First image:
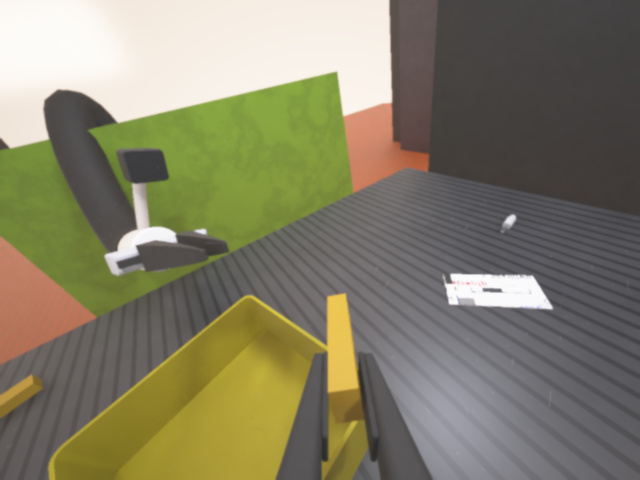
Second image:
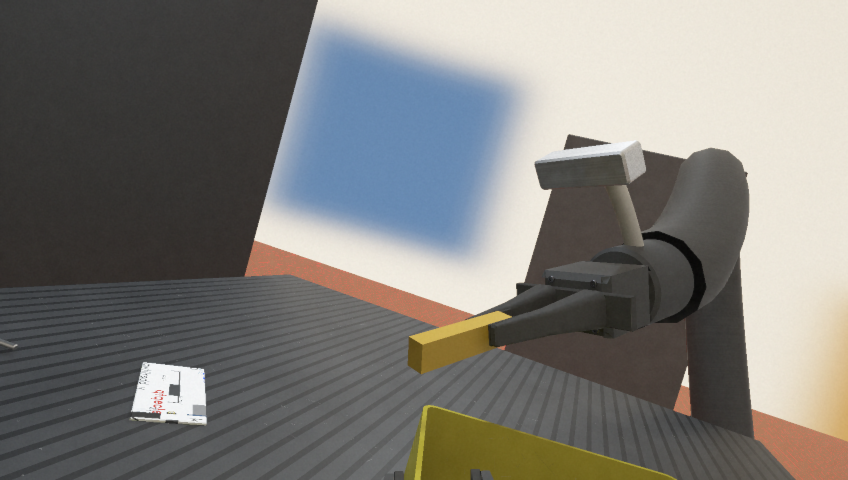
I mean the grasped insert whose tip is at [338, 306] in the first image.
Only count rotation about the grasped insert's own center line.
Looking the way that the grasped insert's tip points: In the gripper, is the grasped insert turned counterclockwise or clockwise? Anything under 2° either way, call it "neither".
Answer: Counterclockwise
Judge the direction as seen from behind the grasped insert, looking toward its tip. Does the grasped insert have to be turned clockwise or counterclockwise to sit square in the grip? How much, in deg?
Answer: 11° clockwise
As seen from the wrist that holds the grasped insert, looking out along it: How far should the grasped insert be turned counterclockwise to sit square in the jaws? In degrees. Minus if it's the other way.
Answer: -11
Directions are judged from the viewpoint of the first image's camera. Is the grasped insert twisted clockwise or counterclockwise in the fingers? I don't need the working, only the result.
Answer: Counterclockwise
